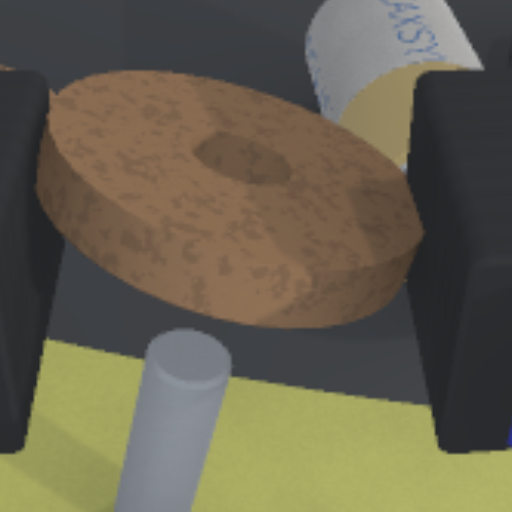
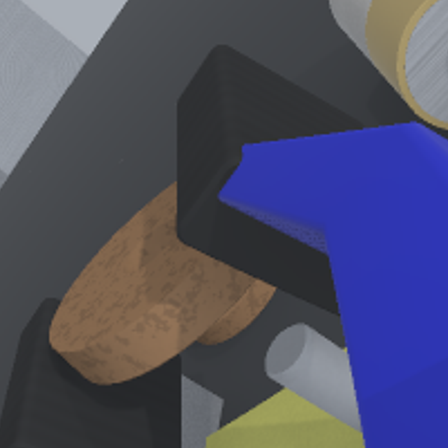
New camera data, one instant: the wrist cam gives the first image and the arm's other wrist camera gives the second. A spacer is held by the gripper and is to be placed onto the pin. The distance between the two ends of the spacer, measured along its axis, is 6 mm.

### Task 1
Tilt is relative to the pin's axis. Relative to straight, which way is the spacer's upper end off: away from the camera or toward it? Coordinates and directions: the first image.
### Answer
Its upper end is off away from the camera.
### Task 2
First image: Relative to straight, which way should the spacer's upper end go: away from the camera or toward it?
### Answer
Its upper end should go toward the camera.
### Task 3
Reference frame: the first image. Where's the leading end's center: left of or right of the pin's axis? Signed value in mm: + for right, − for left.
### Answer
-0.3
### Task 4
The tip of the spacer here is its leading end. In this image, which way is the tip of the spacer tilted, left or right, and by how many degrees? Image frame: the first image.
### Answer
Left, 5 degrees
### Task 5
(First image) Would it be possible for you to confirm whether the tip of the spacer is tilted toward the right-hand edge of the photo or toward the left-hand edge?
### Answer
It is tilted toward the left-hand edge.
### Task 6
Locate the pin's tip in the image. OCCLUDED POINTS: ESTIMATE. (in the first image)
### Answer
[190, 355]
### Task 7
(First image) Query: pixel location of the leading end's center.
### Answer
[221, 214]
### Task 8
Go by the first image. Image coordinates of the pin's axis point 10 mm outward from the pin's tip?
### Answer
[206, 288]
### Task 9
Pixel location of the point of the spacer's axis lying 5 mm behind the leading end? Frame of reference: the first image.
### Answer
[236, 170]
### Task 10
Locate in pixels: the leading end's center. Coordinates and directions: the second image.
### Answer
[183, 278]
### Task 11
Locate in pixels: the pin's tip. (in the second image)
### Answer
[285, 349]
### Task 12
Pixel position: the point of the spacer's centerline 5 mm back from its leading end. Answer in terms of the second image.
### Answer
[158, 253]
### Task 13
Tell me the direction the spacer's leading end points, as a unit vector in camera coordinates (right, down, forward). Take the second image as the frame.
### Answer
[0.66, 0.74, 0.12]
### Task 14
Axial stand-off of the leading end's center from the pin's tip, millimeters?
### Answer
19.4 mm
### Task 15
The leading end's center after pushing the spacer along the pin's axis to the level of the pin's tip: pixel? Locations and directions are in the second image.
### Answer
[284, 346]
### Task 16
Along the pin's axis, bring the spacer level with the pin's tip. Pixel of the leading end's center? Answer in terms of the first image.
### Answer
[189, 350]
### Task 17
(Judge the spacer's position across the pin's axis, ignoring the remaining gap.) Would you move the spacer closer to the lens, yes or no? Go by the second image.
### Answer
Yes
